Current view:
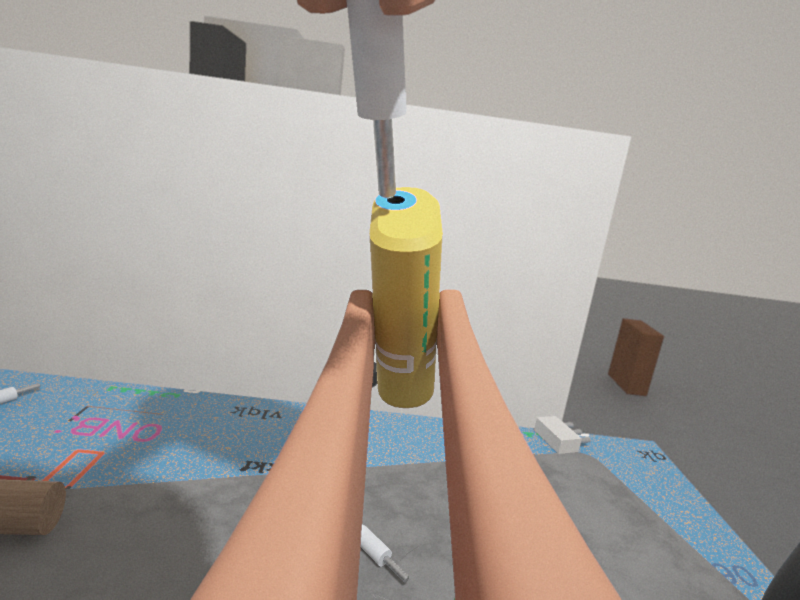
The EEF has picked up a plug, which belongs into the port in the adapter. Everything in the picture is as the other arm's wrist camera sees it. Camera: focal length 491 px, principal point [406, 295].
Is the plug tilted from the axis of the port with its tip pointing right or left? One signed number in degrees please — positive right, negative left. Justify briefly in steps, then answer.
Tip at [387, 195]
30 mm back along its center line: [377, 47]
If it were straight, that would be at [383, 48]
The difference has a component of 6.3 px left
At about 5.35 px/mm, that's 6.3 / 5.35 = 1.2 mm
Its back end leans asin(1.2 / 30) = 2° that way, so its tip points right
=> 2
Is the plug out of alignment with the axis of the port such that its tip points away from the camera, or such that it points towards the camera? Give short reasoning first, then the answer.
Tip at [387, 195]
30 mm back along its center line: [377, 47]
If it were straight, that would be at [383, 48]
The difference has a component of 2.1 px away from the camera
At about 1.23 px/mm, that's 2.1 / 1.23 = 1.7 mm
Its back end leans asin(1.7 / 30) = 3° that way, so its tip points towards the camera
=> towards
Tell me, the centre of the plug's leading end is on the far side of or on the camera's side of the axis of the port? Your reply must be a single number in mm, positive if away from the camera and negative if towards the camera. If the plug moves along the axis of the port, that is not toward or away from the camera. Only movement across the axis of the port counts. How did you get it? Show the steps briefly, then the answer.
Tip at [387, 195], port at [395, 200]
Gap along the axis ≈ 4.1 mm
Pushed straight in, it lands at [387, 212]
Its miss has a component of 11.8 px towards the camera
Scale that way ≈ 2.06 px/mm
Offset = 11.8 / 2.06 = 5.7 mm
=> -5.7
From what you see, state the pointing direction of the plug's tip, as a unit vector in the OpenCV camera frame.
[0.04, 0.81, 0.58]
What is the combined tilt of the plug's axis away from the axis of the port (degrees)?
4°
